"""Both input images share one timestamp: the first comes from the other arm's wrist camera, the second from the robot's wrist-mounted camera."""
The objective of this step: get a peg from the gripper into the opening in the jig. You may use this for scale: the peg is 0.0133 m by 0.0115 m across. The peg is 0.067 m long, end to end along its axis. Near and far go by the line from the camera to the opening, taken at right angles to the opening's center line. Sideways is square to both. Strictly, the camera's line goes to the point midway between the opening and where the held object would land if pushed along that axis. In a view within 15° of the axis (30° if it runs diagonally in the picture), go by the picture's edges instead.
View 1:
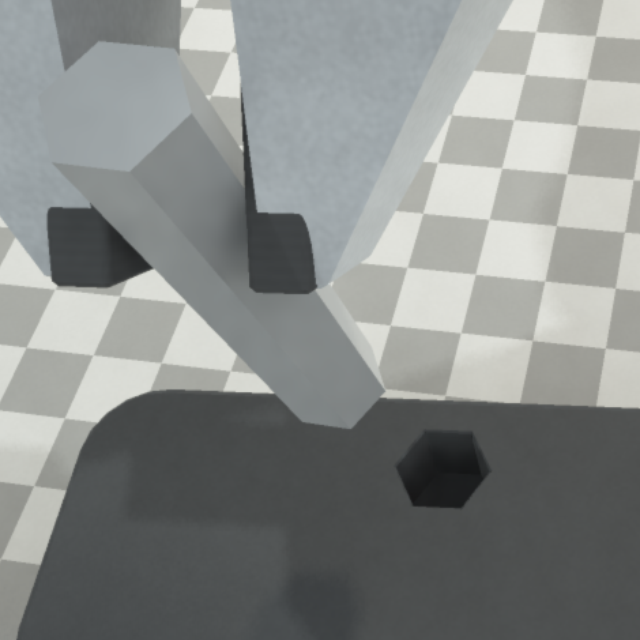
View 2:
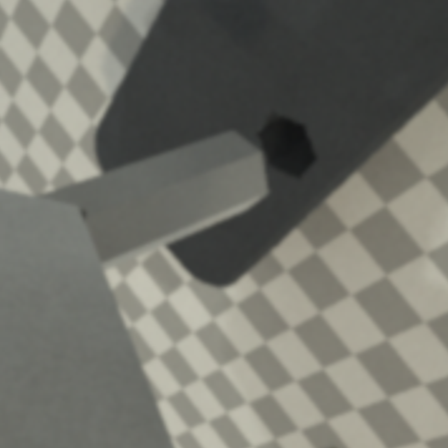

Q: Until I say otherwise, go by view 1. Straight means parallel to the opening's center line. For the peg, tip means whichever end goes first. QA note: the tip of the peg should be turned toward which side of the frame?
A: Left
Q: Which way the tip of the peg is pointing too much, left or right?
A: It points too much to the right.
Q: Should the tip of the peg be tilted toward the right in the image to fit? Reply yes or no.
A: no
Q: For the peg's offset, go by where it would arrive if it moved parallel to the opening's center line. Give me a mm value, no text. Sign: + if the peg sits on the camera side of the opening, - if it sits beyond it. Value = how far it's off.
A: -5.1
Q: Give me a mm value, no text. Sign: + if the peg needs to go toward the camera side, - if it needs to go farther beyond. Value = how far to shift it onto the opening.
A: 5.1
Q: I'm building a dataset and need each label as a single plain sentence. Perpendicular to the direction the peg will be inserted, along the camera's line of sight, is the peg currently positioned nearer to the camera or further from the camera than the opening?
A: It is positioned further from the camera.
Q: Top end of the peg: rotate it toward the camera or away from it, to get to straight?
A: Away
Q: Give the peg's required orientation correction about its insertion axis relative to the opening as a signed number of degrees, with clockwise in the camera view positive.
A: -7°
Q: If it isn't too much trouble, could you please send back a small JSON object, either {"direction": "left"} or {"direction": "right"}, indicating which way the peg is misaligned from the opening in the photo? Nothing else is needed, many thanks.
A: {"direction": "left"}
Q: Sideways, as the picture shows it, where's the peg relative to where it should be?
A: Too far left
